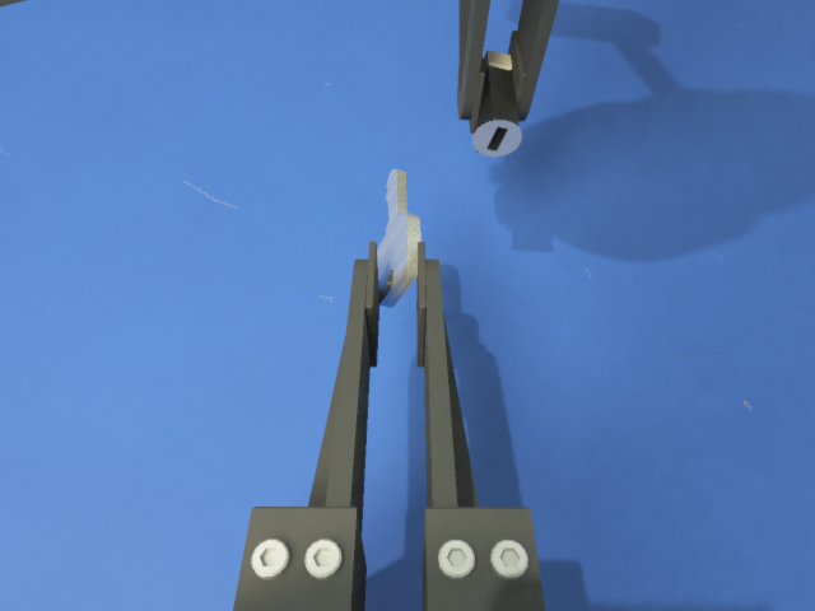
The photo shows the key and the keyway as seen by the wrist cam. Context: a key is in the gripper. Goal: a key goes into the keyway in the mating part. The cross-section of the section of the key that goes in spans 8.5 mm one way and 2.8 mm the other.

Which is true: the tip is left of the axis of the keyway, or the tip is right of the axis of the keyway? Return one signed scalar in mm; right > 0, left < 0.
-30.1

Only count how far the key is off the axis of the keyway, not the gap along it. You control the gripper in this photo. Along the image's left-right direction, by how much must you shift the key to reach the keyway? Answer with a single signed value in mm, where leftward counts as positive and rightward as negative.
-30.1 mm

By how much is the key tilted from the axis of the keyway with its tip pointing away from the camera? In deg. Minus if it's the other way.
+4

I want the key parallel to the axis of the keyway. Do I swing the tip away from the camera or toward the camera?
toward

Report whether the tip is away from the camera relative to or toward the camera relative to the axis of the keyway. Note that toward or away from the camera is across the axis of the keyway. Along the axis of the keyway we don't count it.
away

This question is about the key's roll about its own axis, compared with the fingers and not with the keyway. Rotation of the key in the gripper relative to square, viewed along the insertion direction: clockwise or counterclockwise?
Clockwise

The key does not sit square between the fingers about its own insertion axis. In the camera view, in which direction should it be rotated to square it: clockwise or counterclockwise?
Counterclockwise

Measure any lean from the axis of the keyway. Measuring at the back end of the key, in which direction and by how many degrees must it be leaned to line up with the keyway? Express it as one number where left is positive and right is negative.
+3°

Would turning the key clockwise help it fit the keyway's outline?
No.

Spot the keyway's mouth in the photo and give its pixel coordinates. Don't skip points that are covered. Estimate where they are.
(497, 139)

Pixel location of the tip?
(395, 173)

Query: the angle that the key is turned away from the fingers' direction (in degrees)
7

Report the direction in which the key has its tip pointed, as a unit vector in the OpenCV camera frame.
[-0.02, -0.83, 0.56]

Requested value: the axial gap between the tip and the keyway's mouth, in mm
10.0

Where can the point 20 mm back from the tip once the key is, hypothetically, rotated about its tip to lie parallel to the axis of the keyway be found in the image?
(393, 227)

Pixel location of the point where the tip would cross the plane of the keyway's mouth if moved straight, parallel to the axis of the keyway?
(396, 148)
